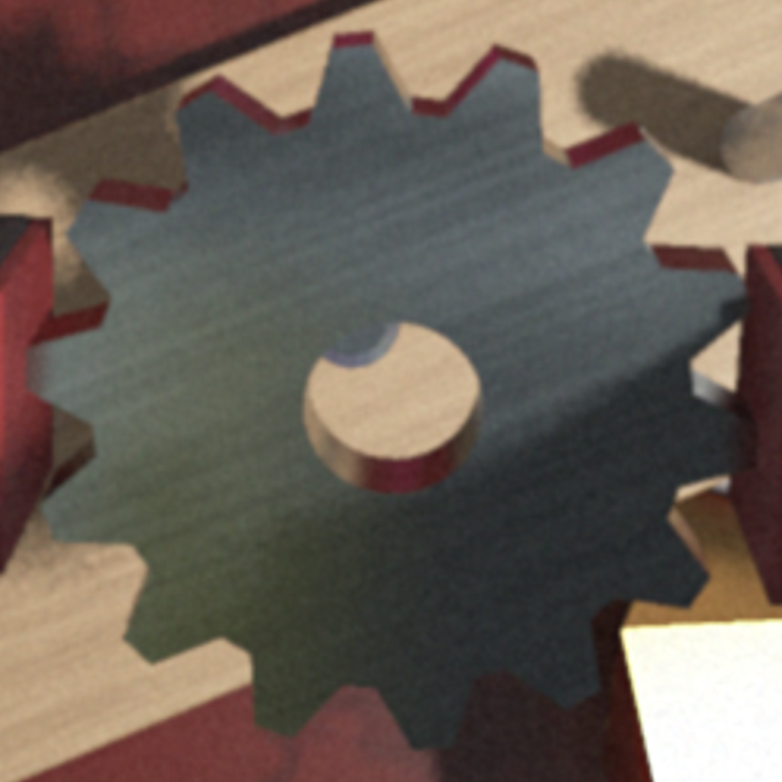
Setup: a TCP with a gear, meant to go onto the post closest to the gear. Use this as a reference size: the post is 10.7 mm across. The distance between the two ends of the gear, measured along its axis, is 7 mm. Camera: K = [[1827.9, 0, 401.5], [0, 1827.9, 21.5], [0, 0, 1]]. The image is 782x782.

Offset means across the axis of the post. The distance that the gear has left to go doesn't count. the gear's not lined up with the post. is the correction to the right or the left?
to the left
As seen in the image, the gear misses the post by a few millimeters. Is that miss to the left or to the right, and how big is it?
To the right, 5 mm
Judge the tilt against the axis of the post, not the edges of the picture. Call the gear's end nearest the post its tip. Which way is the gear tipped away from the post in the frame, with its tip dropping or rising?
rising
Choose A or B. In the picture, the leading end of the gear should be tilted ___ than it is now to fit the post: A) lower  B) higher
A
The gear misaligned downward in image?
Yes
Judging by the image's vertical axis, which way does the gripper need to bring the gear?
Up
